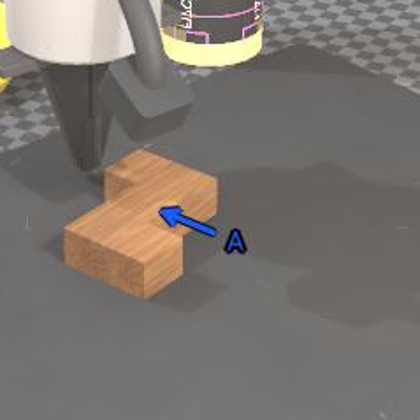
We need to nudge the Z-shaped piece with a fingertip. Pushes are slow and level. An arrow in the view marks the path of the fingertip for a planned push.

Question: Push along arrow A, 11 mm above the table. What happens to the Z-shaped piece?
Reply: It slides, and turns counterclockwise by about 15° (seen from above).
